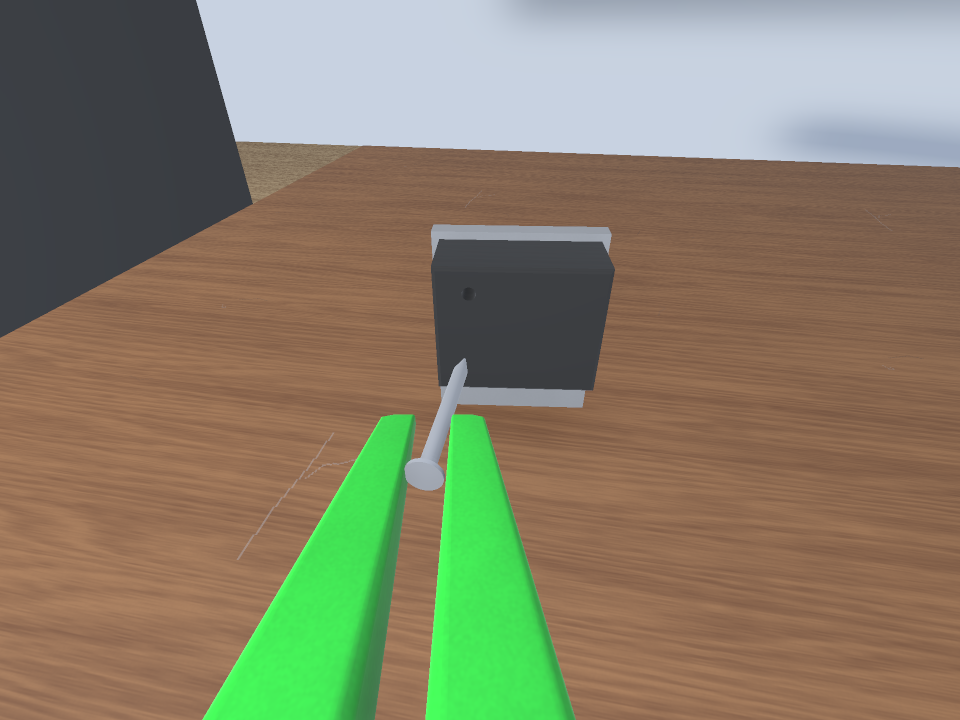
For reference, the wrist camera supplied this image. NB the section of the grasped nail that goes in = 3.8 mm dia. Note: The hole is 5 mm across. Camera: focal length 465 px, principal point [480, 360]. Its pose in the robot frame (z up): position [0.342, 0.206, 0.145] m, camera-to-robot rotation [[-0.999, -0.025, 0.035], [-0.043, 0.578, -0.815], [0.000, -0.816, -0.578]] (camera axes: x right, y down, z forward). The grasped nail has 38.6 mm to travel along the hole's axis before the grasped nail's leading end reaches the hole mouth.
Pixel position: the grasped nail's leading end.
[464, 359]

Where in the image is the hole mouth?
[468, 294]

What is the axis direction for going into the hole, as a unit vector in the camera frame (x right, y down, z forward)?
[0.04, -0.58, 0.82]

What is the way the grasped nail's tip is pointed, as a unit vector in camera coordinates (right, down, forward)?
[0.17, -0.56, 0.81]

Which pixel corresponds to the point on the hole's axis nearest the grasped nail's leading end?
[459, 359]

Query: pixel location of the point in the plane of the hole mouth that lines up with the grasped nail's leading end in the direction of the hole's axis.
[472, 293]

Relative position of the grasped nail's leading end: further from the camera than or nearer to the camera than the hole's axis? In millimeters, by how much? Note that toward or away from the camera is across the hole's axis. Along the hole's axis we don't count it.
Nearer, 0.4 mm

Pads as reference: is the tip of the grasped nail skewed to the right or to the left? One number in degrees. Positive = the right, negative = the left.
10

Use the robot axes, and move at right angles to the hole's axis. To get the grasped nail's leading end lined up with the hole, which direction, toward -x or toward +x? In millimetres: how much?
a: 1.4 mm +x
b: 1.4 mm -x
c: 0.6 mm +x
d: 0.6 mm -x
a

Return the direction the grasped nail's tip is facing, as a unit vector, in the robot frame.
[-0.13, -0.99, -0.01]

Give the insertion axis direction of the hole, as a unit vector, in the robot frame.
[0.00, -1.00, 0.00]

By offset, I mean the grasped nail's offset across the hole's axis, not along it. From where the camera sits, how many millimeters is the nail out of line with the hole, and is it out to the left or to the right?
1.3 mm, to the right

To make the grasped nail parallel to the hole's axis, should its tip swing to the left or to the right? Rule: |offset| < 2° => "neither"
Left
